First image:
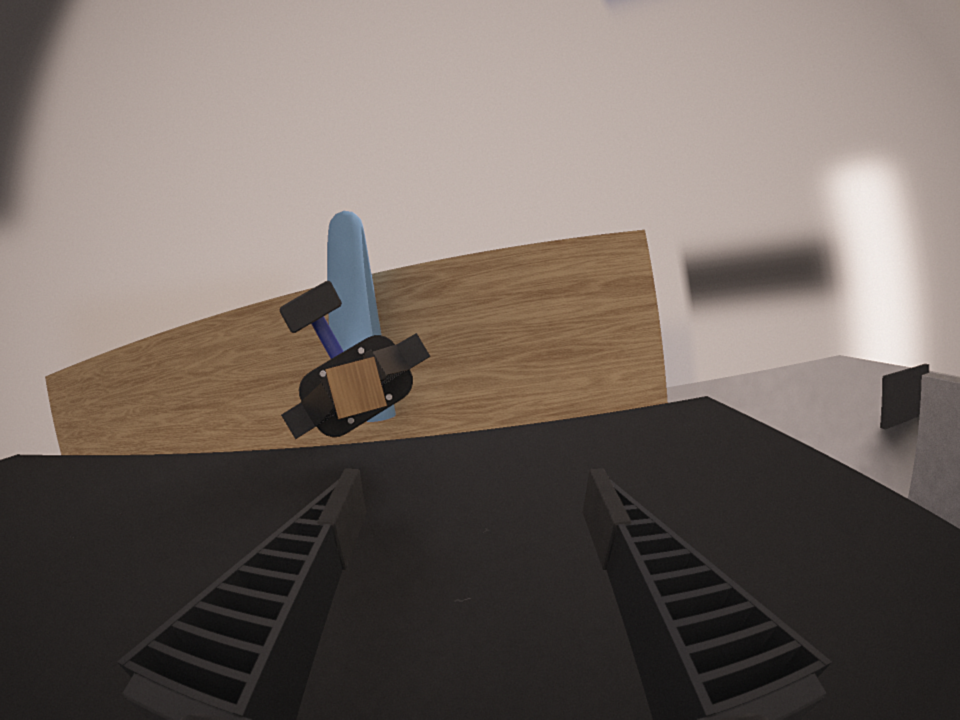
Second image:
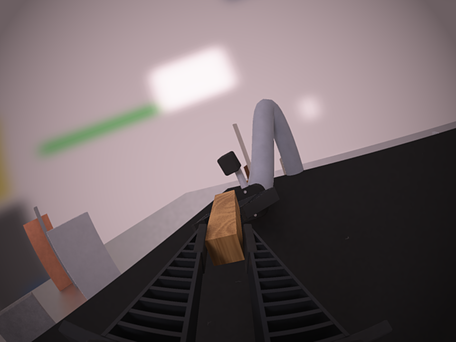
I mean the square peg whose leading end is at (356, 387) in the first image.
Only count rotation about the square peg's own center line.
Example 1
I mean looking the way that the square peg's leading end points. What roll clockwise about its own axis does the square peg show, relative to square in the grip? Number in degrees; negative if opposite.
-16
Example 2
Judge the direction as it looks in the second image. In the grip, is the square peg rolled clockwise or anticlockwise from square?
Anticlockwise
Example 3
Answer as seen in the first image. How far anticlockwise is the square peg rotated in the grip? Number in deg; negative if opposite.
-16
